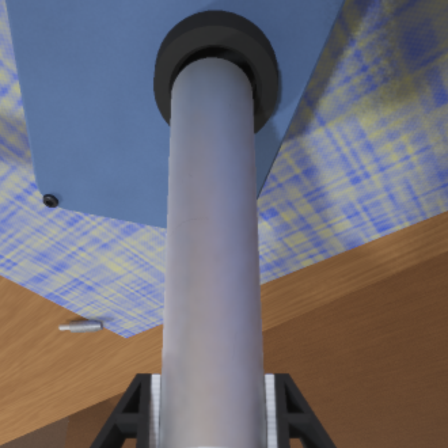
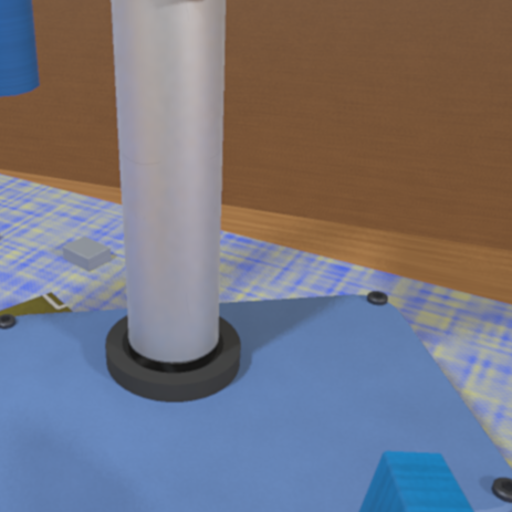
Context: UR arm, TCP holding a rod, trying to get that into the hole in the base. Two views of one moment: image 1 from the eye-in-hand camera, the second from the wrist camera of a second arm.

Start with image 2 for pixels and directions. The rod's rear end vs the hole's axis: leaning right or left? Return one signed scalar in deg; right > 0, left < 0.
-1
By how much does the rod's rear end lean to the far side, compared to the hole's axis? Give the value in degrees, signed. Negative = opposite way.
2
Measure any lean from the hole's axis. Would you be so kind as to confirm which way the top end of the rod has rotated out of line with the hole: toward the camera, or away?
Away
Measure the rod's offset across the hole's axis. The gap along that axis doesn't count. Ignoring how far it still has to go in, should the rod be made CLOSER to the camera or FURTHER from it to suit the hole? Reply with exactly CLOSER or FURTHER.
FURTHER
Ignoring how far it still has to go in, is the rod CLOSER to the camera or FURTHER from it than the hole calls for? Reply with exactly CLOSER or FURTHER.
CLOSER
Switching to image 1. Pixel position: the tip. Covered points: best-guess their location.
[212, 95]
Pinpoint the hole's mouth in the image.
[215, 94]
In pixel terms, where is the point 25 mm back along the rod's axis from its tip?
[212, 157]
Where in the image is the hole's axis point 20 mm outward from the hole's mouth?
[212, 143]
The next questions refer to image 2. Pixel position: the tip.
[173, 342]
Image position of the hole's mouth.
[172, 341]
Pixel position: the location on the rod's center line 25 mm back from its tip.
[172, 264]
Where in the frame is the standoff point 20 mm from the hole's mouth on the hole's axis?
[172, 282]
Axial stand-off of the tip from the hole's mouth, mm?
1 mm
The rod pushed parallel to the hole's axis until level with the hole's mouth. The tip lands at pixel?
[173, 343]
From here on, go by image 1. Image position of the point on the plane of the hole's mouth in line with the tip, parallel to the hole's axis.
[212, 93]
